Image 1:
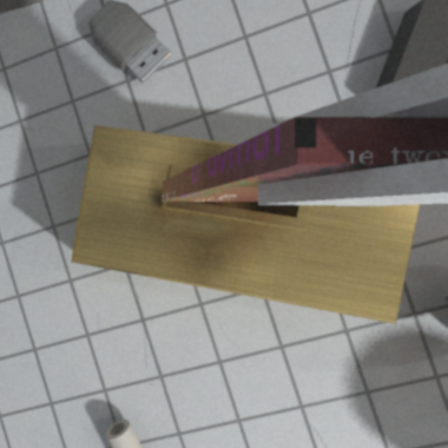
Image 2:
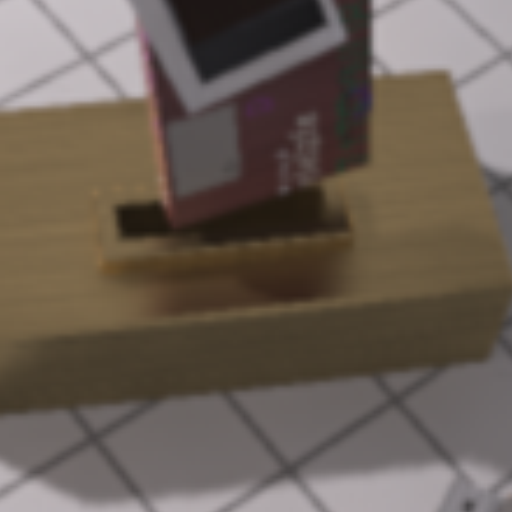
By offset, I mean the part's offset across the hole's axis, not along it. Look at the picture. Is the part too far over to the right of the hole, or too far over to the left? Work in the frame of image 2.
right
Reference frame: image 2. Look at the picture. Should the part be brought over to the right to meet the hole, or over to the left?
left
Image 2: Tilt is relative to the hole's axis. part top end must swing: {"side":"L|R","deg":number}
{"side":"R","deg":7}
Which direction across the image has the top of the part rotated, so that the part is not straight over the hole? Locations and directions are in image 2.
Left
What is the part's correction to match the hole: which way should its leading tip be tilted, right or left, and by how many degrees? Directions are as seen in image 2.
Left, 7 degrees
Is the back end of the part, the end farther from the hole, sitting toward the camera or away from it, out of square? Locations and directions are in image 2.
Toward the camera
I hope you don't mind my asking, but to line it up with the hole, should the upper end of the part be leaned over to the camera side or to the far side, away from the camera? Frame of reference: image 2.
Far side
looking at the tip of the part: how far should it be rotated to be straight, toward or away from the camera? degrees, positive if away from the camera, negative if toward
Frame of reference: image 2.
-4°
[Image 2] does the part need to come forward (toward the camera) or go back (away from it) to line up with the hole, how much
forward, 2 mm
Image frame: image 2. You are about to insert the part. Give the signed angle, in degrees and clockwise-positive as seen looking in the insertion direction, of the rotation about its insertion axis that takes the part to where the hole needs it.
+10°
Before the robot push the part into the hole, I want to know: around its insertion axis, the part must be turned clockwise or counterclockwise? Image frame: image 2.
Clockwise
